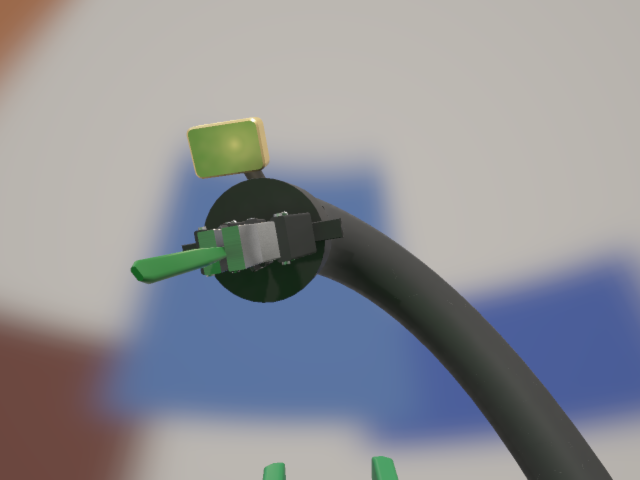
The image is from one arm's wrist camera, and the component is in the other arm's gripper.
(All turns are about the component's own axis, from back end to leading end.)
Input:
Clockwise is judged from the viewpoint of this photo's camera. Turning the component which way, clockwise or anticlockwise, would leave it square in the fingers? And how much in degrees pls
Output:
clockwise, 30°
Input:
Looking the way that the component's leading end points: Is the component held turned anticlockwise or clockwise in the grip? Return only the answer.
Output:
clockwise
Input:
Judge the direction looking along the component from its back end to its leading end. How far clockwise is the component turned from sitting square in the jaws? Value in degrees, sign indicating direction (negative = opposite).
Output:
+30
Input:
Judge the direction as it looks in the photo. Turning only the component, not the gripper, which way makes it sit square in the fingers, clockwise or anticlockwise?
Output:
clockwise
